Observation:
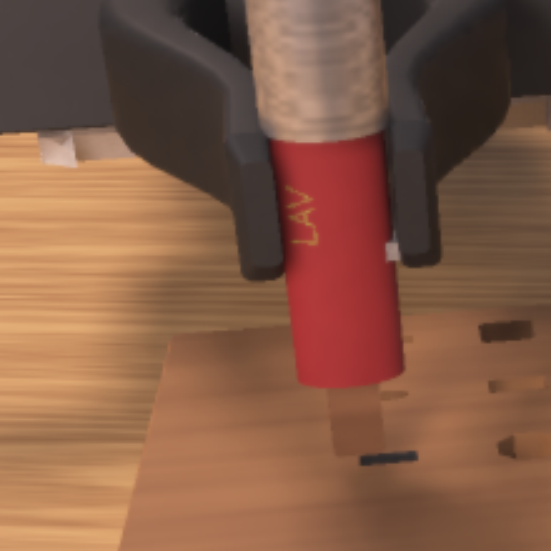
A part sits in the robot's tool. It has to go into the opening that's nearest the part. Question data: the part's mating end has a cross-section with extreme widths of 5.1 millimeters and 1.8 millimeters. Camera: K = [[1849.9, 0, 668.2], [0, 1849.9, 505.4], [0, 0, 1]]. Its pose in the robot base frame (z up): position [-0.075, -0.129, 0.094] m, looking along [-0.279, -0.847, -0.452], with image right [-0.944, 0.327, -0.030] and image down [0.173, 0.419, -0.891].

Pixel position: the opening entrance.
(388, 458)
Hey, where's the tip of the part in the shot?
(359, 451)
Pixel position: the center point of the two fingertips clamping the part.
(337, 208)
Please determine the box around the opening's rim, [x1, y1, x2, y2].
[362, 451, 415, 464]
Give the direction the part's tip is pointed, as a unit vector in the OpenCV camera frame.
[0.01, 0.88, 0.47]
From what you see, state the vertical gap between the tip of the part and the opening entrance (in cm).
0.2 cm
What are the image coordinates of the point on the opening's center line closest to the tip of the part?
(386, 439)
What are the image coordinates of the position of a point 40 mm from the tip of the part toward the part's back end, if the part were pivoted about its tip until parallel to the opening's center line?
(313, 52)
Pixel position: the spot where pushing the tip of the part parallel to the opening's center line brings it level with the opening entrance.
(361, 470)
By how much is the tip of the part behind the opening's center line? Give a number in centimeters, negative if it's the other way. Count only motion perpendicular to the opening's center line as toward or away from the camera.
-0.2
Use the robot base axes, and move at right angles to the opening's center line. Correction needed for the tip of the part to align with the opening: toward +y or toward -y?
-y
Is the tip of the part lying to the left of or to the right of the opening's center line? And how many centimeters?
left, 0.3 cm
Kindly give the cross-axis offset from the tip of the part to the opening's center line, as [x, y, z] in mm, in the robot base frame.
[-3.1, -1.7, 0.0]
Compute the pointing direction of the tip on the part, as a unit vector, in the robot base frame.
[0.01, -0.02, -1.00]
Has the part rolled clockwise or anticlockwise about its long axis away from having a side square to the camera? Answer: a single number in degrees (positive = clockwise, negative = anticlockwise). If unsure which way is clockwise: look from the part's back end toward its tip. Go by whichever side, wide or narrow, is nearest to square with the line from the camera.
-3
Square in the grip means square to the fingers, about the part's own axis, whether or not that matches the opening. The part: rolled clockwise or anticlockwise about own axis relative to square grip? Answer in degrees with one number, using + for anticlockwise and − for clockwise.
1
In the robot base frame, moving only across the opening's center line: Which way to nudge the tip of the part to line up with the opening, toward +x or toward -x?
-x
